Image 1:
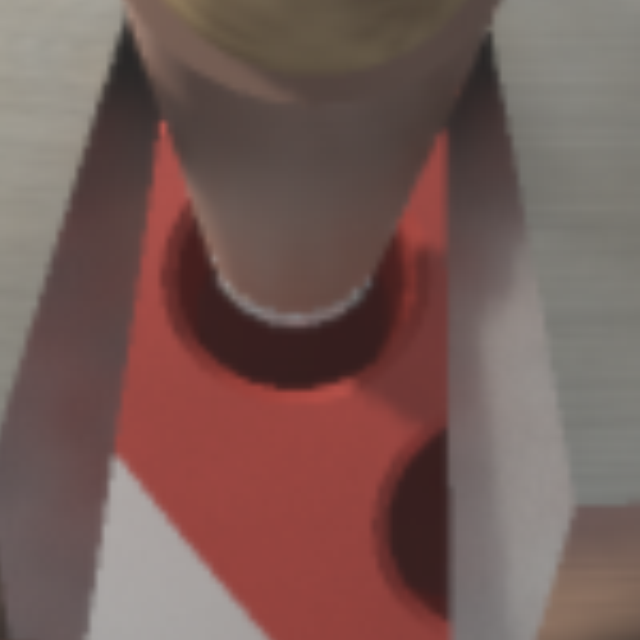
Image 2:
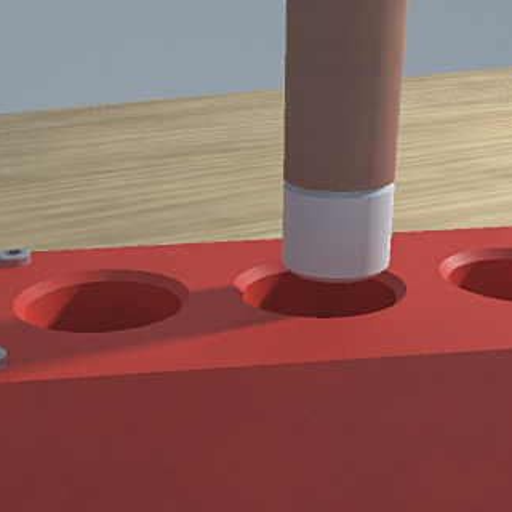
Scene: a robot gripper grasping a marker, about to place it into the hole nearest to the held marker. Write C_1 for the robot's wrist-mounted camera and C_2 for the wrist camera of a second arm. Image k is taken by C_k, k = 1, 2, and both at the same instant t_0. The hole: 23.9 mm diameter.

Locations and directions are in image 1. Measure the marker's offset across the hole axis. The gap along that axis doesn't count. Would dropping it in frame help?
Yes
